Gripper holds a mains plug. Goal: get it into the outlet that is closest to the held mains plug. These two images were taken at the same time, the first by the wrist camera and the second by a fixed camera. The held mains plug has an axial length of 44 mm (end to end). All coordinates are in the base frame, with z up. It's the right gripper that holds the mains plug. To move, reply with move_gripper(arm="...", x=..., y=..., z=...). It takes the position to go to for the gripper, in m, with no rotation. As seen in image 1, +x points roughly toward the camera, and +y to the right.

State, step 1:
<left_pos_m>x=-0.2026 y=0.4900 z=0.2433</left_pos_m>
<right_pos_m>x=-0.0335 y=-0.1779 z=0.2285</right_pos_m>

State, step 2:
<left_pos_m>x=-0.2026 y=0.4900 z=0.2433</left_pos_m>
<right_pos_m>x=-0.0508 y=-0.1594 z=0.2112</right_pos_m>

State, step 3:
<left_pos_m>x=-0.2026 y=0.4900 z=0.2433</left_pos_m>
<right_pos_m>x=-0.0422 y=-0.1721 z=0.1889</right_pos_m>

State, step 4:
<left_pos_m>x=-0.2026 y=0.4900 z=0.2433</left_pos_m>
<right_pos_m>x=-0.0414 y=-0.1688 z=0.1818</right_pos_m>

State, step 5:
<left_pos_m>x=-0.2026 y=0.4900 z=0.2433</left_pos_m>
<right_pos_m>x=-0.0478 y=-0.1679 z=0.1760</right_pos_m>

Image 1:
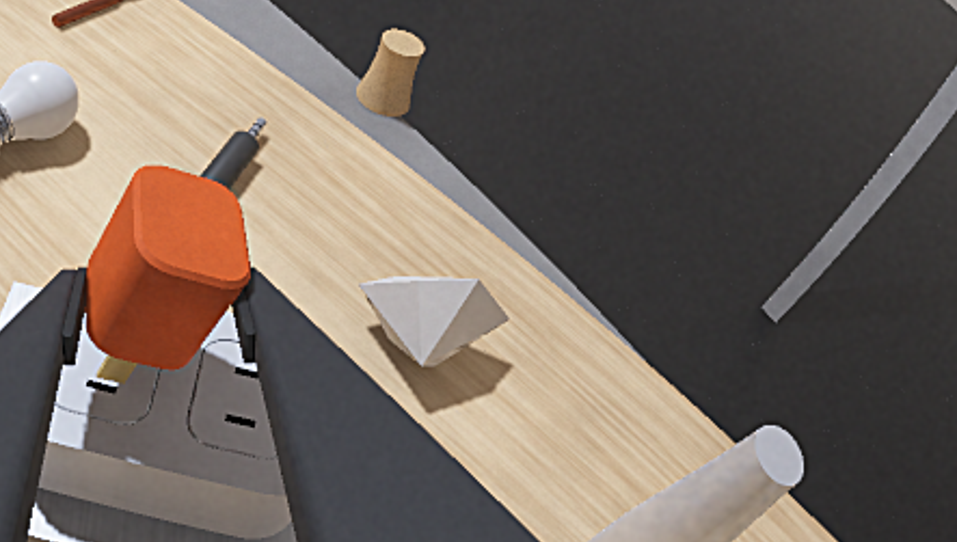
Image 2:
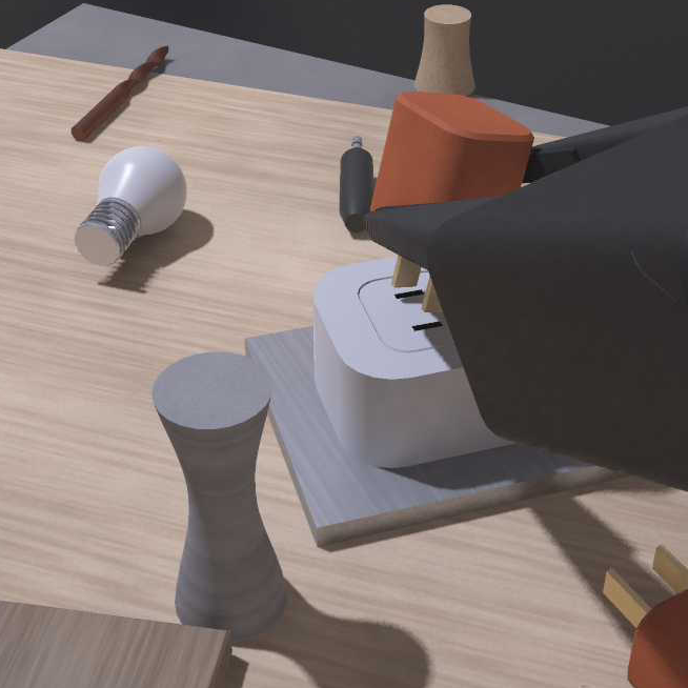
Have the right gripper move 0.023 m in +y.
move_gripper(arm="right", x=-0.0478, y=-0.1449, z=0.1760)
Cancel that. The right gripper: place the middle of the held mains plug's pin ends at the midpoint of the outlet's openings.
move_gripper(arm="right", x=-0.0478, y=-0.1679, z=0.1728)
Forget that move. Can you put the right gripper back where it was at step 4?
move_gripper(arm="right", x=-0.0414, y=-0.1688, z=0.1818)
